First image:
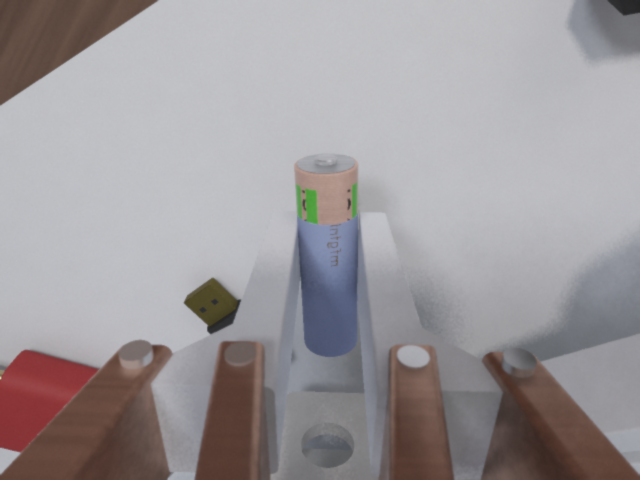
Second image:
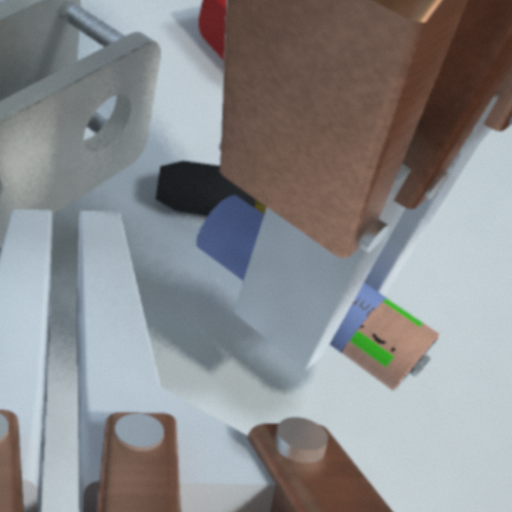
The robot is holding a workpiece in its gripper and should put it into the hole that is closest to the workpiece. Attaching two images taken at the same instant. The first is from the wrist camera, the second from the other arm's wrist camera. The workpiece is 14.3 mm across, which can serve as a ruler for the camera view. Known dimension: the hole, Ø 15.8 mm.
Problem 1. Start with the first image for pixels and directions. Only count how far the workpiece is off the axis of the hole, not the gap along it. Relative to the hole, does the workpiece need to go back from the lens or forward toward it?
Forward toward the lens, 5 mm.

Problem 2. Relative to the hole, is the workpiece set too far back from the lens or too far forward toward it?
Too far back from the lens, 5 mm.

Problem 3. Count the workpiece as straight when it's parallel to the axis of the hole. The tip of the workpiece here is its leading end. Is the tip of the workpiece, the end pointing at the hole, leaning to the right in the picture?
Yes

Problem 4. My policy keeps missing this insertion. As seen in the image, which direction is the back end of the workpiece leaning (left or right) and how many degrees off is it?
Left, 2 degrees

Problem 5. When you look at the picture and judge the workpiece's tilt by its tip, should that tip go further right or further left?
The tip should go further left.
